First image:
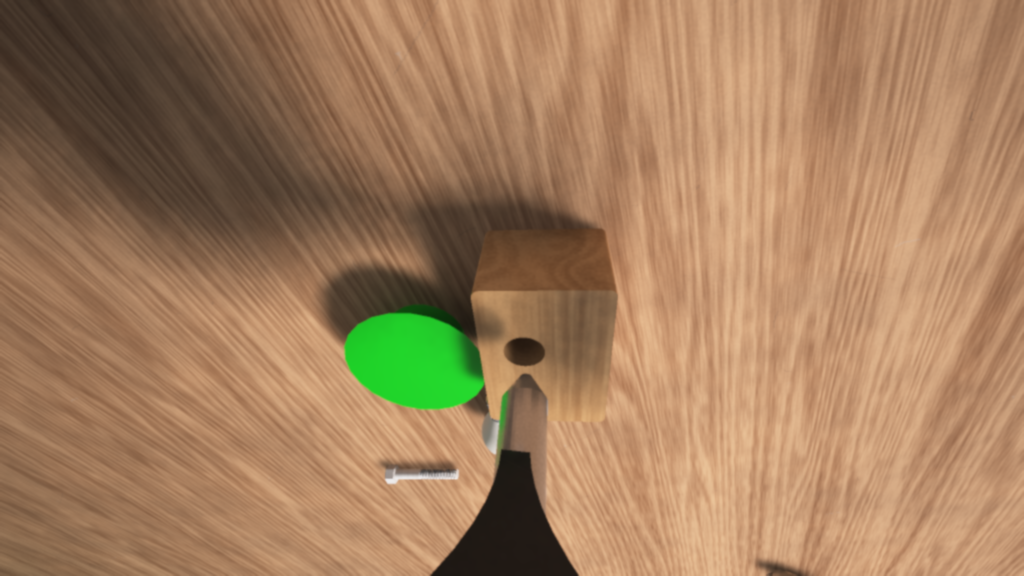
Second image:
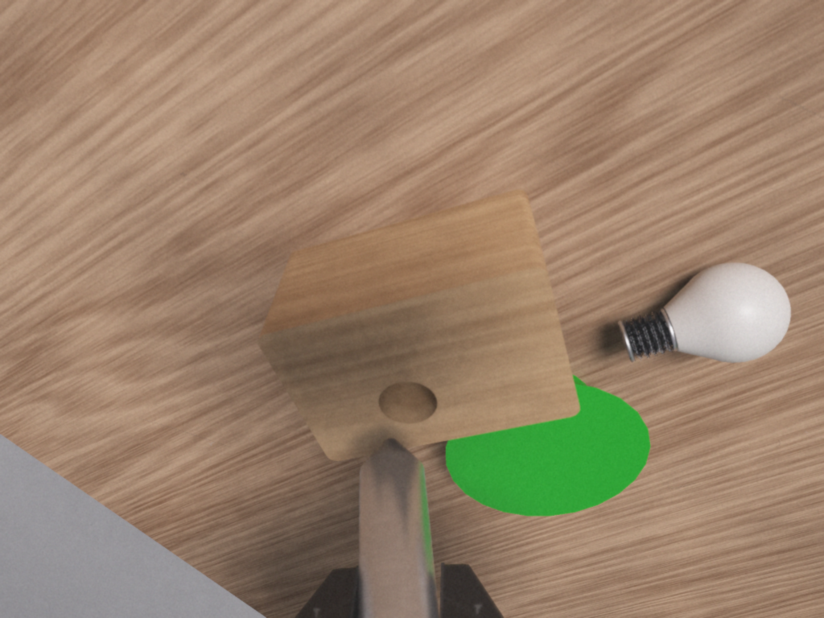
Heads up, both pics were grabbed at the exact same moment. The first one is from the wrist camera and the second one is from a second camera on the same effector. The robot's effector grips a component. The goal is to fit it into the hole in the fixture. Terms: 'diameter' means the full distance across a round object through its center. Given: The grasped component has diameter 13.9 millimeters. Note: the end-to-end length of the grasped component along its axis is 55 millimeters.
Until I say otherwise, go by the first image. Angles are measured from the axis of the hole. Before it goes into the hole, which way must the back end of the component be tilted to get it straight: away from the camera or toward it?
The back end must be tilted 6° toward the camera.
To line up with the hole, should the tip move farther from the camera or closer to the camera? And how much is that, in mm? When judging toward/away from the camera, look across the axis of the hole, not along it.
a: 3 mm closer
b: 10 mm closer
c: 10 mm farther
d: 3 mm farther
d
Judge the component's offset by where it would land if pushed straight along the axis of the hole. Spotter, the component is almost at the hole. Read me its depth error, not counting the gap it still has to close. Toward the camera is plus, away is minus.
+3 mm
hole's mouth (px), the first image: [524, 352]
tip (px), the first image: [526, 377]
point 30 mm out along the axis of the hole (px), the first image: [518, 429]
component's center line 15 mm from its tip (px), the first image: [523, 421]
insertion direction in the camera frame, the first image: [0.07, -0.62, 0.78]
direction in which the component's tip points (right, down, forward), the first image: [0.07, -0.70, 0.71]
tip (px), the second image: [390, 444]
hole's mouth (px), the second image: [407, 403]
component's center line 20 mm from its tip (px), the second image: [394, 520]
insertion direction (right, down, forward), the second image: [0.04, -0.59, 0.80]
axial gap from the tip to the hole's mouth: 13 mm
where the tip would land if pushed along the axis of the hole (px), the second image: [394, 401]
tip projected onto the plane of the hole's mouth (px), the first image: [528, 346]
